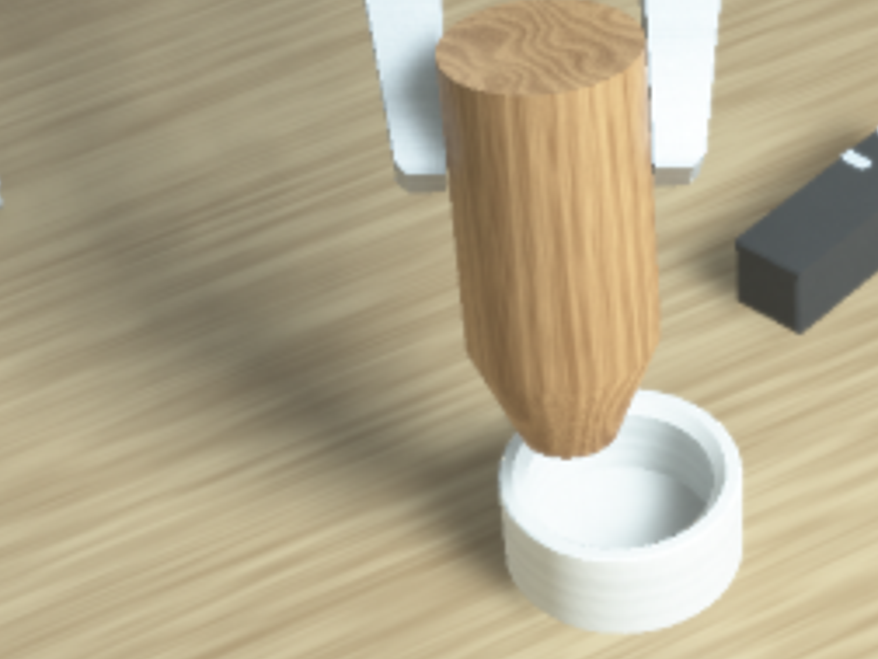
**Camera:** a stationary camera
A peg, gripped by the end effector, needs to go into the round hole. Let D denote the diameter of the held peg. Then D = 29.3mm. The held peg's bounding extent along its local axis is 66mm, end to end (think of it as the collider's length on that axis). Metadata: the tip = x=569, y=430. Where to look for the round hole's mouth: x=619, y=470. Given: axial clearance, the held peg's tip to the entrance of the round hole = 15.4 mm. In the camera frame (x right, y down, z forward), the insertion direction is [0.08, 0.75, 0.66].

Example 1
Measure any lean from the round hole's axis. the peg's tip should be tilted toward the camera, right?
no

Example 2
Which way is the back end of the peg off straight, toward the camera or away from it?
Away from the camera, by 8.3°.

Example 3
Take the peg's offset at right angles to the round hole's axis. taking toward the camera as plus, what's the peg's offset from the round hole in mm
+6 mm

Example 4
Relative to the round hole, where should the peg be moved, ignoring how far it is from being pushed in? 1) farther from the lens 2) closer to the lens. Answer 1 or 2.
1

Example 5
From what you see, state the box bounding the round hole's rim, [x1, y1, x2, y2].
[525, 405, 713, 539]

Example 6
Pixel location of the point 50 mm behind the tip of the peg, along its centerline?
x=547, y=145

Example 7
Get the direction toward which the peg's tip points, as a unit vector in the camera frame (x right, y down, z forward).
[0.09, 0.84, 0.54]

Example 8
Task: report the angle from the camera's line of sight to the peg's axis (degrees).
54.2°

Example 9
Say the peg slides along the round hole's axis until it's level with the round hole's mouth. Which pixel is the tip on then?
x=575, y=500

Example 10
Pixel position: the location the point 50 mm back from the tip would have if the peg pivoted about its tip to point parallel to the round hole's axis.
x=550, y=173
